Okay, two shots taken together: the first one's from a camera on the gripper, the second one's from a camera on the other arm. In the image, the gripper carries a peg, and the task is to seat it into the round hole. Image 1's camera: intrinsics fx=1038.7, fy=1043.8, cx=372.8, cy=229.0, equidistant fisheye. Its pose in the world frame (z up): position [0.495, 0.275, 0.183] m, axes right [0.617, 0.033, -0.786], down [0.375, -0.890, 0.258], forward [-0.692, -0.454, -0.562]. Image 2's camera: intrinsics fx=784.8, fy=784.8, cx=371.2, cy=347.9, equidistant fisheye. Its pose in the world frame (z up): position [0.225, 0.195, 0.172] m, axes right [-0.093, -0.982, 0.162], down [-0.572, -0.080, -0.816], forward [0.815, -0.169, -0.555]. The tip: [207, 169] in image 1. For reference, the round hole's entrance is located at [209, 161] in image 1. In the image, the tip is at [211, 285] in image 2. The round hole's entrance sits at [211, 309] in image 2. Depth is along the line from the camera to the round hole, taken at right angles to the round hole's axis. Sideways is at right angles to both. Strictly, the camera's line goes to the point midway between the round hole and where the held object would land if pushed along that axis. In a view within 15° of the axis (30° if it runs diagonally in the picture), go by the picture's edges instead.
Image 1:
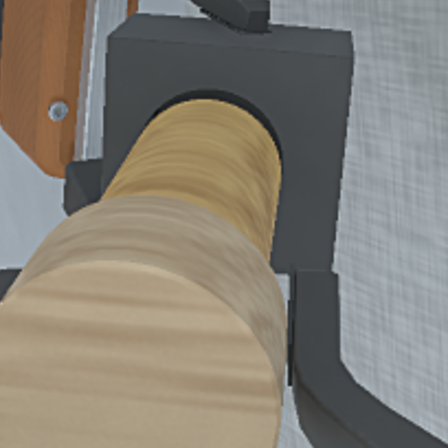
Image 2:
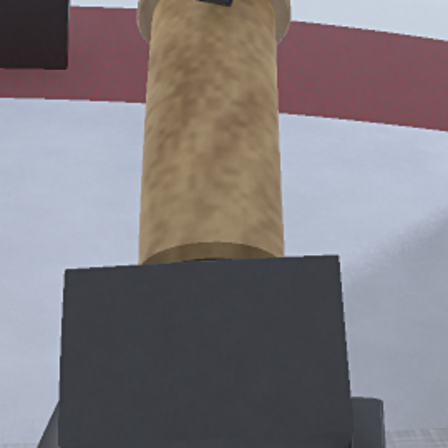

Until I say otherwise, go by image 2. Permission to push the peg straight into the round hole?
Yes. It's lined up and straight, so guide it straight in.
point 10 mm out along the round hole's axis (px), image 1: [203, 178]
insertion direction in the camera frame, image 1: [-0.04, -0.35, 0.93]
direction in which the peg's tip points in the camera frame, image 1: [-0.04, -0.35, 0.93]
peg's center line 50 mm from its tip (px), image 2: [212, 65]
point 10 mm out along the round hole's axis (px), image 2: [210, 257]
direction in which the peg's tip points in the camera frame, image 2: [0.09, 0.95, -0.31]
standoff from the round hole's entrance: 5 mm
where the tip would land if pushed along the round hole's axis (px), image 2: [212, 309]
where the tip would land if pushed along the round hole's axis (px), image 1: [210, 161]
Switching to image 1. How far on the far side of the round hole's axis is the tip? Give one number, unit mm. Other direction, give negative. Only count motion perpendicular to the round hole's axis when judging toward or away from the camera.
0
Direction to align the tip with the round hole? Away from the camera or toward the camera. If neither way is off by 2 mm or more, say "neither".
neither
